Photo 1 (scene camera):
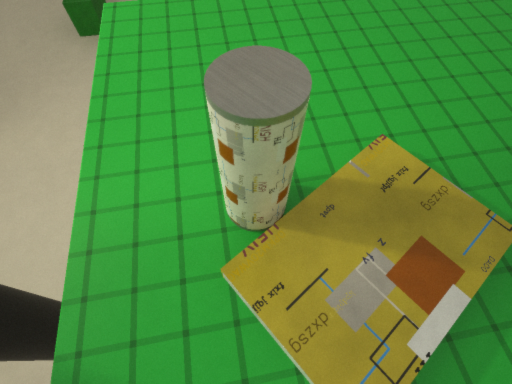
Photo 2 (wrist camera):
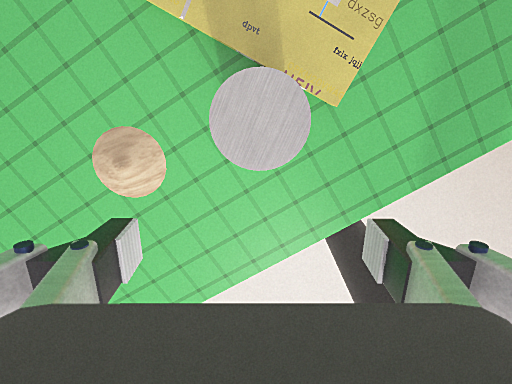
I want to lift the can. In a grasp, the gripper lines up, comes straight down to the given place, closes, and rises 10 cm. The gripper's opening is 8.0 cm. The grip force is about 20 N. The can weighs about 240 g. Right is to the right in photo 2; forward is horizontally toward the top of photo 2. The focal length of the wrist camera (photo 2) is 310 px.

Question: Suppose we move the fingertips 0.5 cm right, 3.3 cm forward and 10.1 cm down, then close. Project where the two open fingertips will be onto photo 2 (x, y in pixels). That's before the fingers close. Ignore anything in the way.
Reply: [197, 115] and [324, 115]

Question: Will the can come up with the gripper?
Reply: Yes
